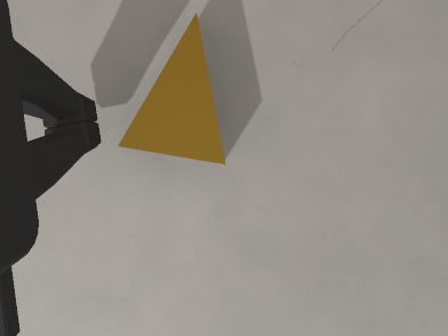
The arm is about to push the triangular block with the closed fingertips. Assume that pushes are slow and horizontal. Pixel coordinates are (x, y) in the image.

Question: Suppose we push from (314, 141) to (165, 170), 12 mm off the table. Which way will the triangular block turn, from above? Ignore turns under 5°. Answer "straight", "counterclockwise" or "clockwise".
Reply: clockwise
